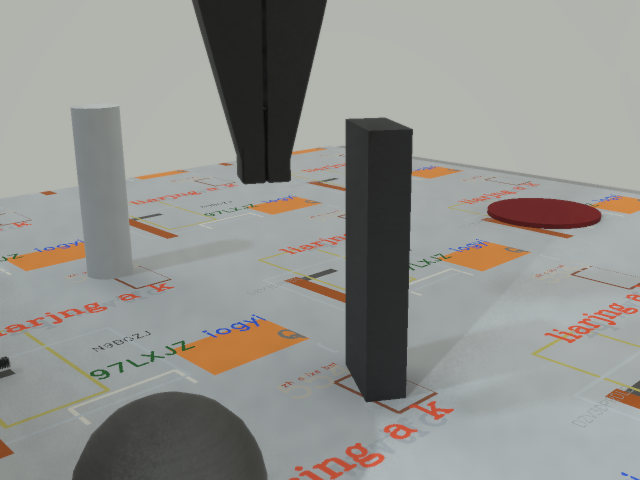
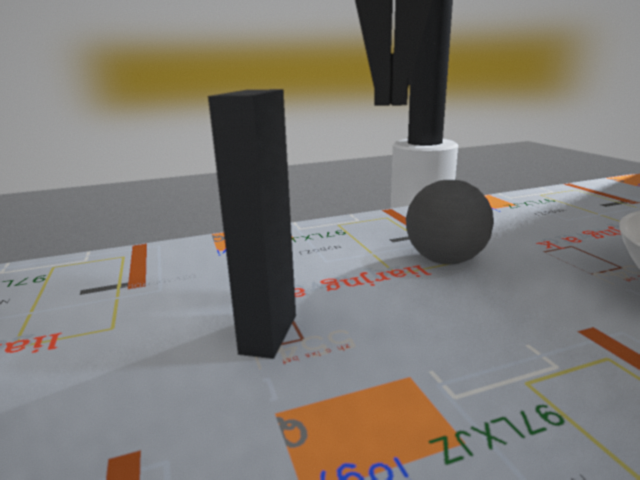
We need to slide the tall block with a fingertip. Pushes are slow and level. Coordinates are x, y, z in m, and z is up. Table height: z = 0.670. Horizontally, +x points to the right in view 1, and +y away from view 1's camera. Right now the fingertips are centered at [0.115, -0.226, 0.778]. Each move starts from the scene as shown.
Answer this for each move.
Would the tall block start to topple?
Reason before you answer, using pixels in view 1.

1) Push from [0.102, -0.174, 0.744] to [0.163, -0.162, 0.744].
Center of mass: [375, 258]
Path: [244, 234] to [386, 225]
The push is 0.074 m up, and the edge of the base is 0.009 m past the center of mass.
Tipping takes table friction over about 0.1, and most tables have more.
Answer: Yes.

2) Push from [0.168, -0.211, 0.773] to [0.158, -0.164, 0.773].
Center of mass: [375, 258]
Path: [413, 183] to [378, 161]
The push is 0.103 m up, and the edge of the base is 0.020 m past the center of mass.
Tipping takes table friction over about 0.2, and most tables have more.
Answer: Yes.
